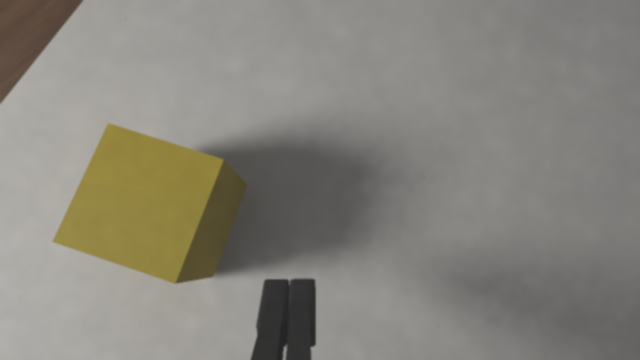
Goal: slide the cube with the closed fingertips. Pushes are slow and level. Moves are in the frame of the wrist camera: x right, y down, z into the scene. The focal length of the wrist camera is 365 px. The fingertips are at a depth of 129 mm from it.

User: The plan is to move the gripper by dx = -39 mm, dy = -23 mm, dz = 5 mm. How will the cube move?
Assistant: It slides along with almost no turn.

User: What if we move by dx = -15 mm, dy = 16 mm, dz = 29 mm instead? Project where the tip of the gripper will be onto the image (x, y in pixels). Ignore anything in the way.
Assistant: (262, 305)
